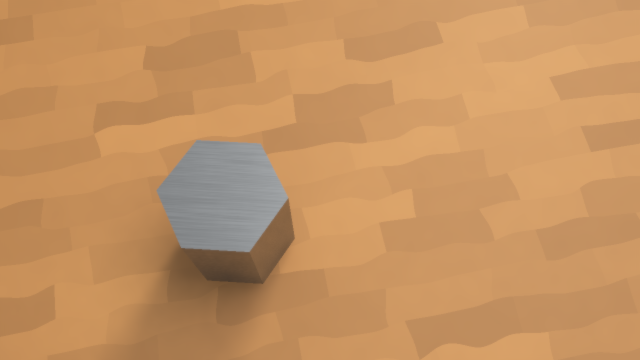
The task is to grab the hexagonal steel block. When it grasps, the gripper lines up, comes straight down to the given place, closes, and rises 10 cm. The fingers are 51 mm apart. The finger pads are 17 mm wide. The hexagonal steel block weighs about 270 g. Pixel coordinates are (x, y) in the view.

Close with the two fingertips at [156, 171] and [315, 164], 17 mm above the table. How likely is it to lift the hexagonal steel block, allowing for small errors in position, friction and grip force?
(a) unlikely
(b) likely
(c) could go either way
c
